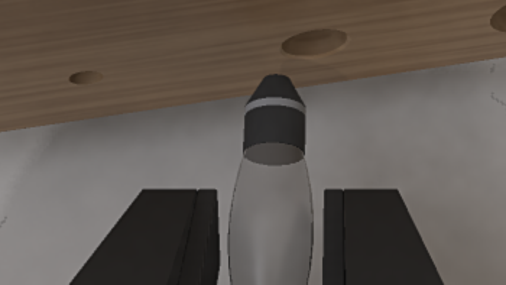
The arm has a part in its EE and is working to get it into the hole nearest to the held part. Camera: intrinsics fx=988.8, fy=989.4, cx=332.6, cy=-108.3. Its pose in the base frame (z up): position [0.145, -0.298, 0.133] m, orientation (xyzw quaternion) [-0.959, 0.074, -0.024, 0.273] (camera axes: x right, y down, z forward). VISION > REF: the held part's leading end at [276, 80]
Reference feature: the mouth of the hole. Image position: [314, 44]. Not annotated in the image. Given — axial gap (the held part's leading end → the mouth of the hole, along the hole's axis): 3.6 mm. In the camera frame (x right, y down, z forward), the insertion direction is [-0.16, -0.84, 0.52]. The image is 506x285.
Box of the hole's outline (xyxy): [282, 30, 347, 58]
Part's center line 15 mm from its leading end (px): [271, 215]
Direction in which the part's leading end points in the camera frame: [0.00, -0.81, 0.59]
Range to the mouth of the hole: 11.4 cm
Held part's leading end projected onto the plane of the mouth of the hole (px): [272, 49]
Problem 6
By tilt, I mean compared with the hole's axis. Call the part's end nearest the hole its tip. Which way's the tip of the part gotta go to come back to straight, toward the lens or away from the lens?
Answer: Toward
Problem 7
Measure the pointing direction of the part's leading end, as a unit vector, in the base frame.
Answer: [0.16, 0.98, -0.08]
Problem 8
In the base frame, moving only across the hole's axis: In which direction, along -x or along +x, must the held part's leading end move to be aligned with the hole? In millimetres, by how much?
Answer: 4.8 mm +x
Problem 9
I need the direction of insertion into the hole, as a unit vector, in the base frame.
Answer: [0.00, 1.00, 0.00]
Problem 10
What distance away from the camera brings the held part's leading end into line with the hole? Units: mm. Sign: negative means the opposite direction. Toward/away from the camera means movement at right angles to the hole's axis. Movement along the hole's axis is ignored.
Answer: +0.4
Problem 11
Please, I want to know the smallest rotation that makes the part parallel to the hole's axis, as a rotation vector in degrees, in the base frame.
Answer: [4, 0, 9]
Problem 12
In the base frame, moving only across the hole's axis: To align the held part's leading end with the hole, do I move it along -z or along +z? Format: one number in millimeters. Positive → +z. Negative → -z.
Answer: -0.3
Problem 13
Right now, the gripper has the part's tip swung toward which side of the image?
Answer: Right
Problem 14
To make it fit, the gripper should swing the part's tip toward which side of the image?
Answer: Left
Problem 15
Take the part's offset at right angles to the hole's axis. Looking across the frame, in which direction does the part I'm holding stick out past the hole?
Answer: To the left.
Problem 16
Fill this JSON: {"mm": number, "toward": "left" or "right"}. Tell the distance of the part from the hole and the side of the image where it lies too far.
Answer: {"mm": 4.8, "toward": "left"}
